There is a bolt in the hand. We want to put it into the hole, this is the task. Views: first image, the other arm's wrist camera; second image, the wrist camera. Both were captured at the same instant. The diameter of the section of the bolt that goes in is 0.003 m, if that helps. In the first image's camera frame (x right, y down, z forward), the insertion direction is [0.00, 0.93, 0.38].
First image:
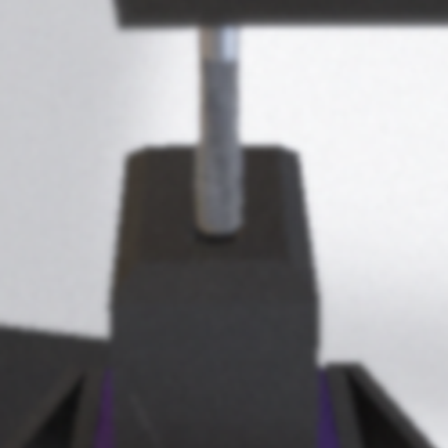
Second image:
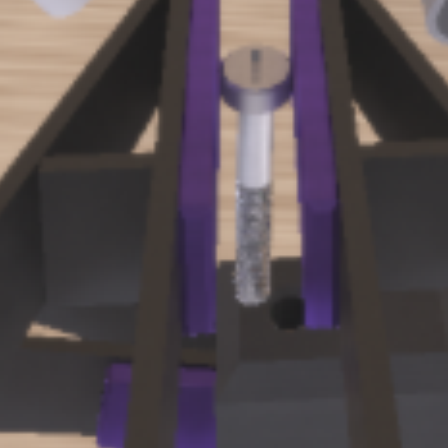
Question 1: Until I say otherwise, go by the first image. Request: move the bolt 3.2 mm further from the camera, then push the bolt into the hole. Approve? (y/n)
Yes. It's already straight, so go ahead.
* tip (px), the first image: (219, 221)
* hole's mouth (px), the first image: (214, 227)
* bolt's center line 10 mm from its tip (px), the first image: (219, 88)
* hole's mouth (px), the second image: (290, 307)
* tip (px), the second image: (252, 291)
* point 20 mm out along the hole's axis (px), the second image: (289, 121)
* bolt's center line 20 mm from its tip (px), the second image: (255, 102)
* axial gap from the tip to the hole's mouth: 2.4 mm
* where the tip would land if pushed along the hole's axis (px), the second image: (252, 312)
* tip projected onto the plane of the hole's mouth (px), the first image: (219, 252)
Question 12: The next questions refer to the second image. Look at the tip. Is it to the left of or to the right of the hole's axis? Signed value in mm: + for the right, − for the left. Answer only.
-3.2
